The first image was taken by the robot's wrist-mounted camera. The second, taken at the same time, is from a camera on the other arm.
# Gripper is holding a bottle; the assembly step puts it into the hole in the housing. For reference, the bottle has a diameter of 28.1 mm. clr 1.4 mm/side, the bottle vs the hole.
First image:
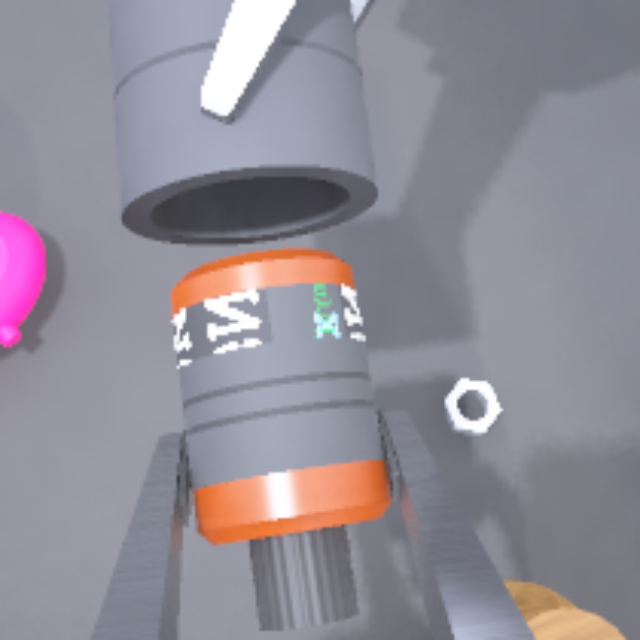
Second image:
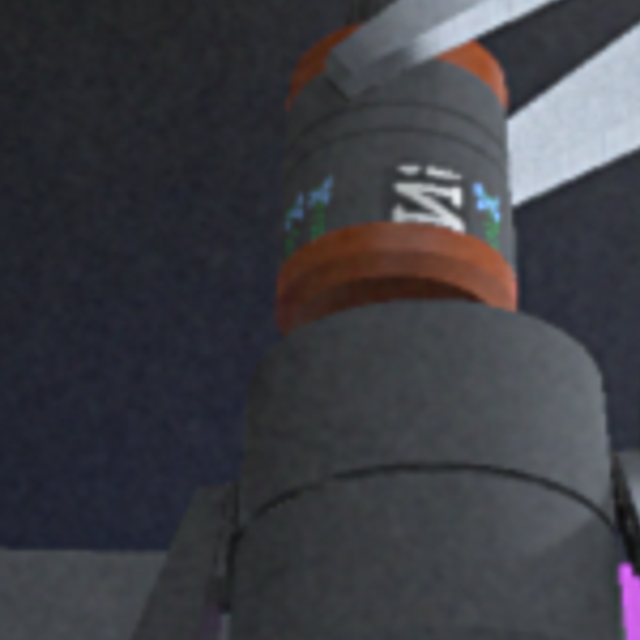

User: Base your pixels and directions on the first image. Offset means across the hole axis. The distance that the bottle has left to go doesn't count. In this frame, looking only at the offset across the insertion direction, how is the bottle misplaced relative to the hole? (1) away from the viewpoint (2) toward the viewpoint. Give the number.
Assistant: 1

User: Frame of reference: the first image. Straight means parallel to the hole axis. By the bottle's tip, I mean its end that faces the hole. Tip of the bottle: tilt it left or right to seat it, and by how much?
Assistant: Right by 2°

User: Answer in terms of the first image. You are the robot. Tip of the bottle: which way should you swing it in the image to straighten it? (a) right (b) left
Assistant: a
